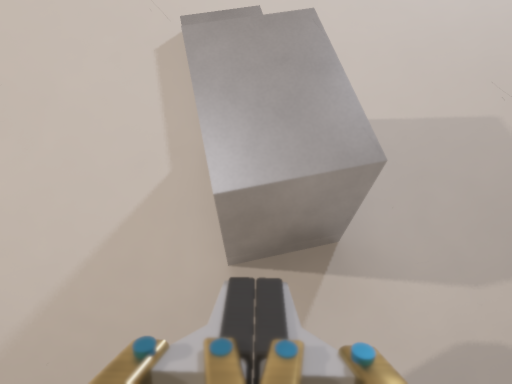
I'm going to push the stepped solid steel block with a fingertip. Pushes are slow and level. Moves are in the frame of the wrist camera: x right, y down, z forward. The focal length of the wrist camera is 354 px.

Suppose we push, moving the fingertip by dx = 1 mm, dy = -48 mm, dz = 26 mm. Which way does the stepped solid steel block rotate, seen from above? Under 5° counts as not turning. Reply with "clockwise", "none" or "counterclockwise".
none

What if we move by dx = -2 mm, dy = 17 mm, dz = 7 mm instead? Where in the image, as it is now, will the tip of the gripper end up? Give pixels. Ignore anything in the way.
[247, 365]

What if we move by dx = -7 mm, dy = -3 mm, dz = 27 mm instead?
[236, 281]

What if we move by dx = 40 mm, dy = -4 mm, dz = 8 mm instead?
[383, 295]

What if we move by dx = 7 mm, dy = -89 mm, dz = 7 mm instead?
[278, 19]

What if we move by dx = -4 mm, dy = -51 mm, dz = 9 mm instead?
[243, 143]

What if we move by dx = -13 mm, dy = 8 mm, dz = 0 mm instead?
[207, 342]

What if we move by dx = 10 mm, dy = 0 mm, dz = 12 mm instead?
[286, 302]
